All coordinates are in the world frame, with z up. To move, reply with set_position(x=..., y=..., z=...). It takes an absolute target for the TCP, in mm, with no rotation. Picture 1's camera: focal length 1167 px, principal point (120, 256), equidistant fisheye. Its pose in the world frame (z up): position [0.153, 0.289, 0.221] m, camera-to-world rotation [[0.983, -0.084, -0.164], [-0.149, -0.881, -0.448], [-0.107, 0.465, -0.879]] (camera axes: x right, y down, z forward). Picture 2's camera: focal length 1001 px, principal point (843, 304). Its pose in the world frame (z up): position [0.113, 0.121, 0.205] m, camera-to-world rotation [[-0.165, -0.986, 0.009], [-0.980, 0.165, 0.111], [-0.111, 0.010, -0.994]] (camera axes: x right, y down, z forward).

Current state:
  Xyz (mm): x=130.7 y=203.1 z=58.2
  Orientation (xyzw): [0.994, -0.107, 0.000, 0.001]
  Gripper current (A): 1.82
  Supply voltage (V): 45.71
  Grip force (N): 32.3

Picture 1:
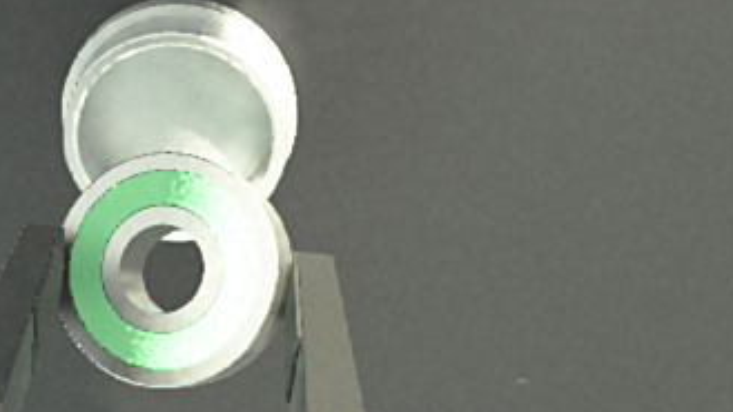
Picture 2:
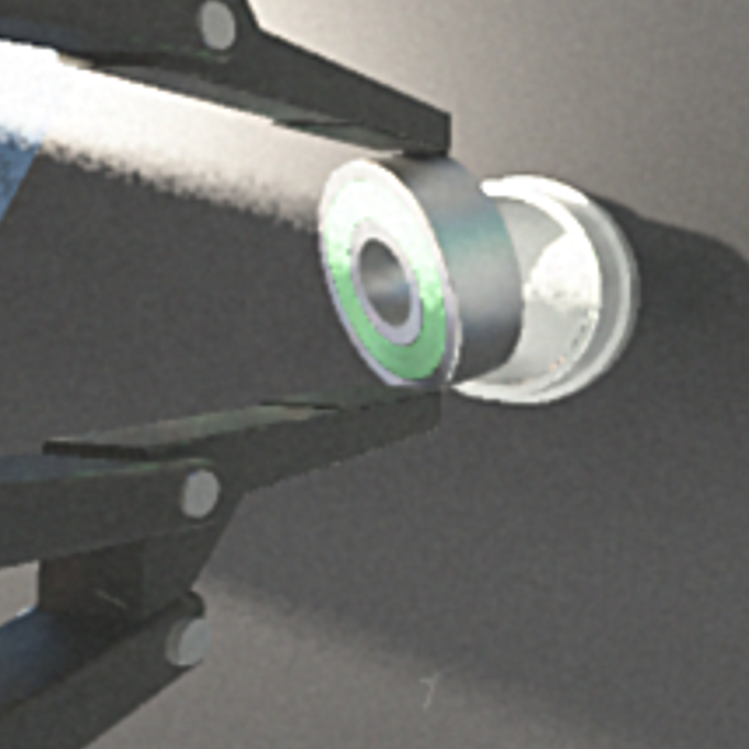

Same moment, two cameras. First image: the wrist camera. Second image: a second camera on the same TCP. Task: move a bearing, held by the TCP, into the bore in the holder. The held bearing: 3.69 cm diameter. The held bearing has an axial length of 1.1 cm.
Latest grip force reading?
32.3 N
